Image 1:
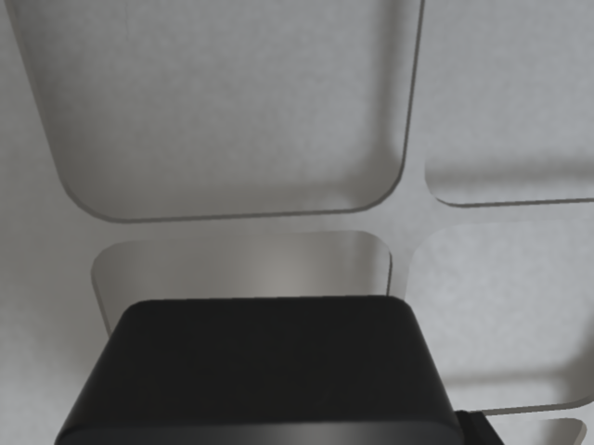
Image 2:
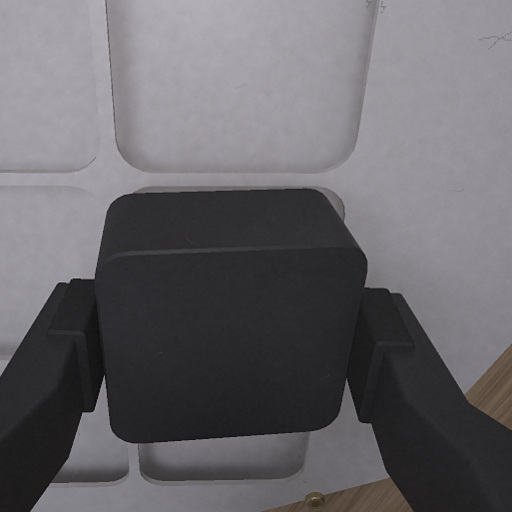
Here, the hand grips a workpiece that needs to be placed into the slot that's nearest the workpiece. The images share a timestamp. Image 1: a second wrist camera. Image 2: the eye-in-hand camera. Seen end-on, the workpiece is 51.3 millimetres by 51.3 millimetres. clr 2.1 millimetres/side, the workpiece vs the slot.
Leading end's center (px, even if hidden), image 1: (273, 398)
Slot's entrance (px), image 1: (252, 350)
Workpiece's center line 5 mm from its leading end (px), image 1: (272, 420)
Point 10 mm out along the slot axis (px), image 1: (251, 390)
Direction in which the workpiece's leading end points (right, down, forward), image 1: [-0.02, -0.47, 0.88]
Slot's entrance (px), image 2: (230, 280)
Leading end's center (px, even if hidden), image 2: (218, 282)
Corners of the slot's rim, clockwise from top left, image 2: (118, 185), (349, 186), (322, 357), (131, 358)
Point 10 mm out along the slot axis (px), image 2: (233, 305)
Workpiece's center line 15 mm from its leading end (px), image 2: (225, 325)
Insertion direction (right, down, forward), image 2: [-0.03, -0.44, 0.90]
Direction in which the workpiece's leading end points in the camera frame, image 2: [-0.09, -0.45, 0.89]
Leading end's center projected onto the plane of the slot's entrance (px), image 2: (216, 264)
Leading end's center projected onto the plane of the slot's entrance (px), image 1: (271, 366)
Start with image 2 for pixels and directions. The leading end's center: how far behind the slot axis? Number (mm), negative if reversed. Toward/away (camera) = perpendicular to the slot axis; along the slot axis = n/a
-5.6
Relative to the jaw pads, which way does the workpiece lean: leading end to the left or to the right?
Left
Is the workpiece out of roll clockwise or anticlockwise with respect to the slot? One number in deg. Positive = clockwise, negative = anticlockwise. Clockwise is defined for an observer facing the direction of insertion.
0
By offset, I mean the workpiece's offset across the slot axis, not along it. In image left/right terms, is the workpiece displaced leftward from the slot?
Yes
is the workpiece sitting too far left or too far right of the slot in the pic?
too far left
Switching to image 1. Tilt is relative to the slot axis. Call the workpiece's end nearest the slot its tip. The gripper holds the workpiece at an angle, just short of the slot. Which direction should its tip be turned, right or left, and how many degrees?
Left, 4 degrees
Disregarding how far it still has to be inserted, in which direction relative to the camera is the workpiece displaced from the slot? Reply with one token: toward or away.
away
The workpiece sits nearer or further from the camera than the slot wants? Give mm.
Further, 5.0 mm.
